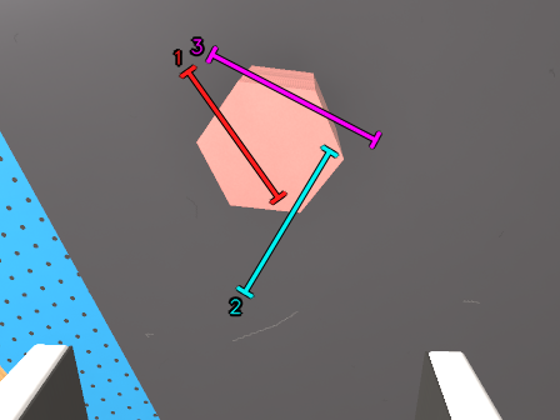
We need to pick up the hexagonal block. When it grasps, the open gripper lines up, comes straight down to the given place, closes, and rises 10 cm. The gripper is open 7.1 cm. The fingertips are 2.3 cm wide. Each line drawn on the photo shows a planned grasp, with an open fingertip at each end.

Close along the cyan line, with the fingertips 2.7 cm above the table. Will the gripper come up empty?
Yes.
